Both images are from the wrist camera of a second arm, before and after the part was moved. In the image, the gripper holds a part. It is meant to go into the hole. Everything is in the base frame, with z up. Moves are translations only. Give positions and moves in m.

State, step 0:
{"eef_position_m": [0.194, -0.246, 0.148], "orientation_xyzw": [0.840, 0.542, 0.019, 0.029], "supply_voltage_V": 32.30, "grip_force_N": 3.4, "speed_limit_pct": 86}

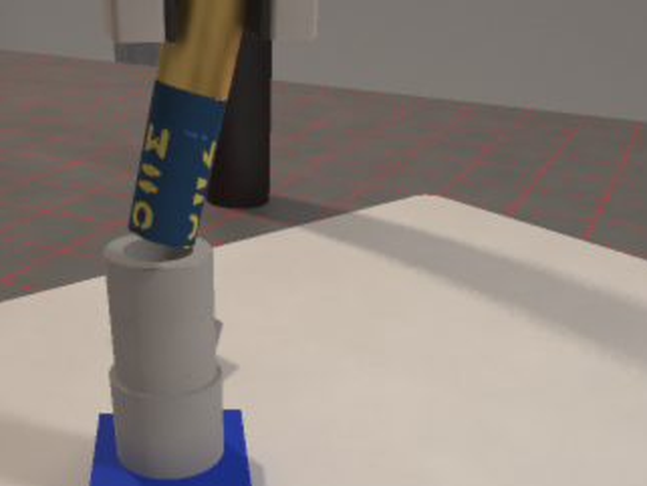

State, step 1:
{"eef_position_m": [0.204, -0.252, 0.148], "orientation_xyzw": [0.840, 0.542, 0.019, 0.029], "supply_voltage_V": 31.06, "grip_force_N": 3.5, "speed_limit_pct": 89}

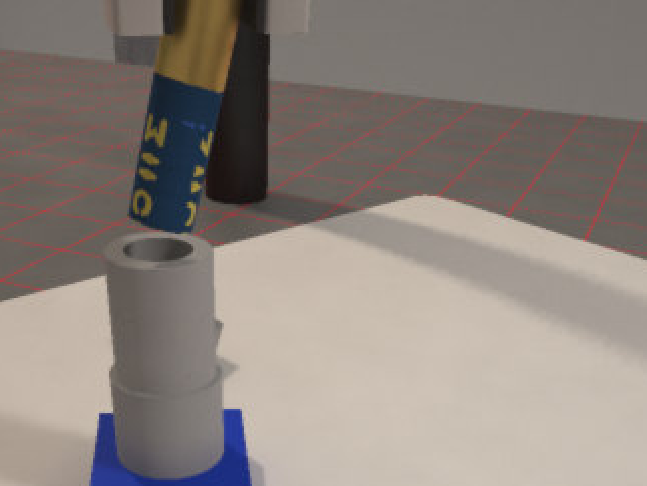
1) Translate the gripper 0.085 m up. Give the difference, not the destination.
[0.000, 0.000, 0.085]

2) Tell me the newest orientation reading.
[0.840, 0.542, 0.019, 0.029]
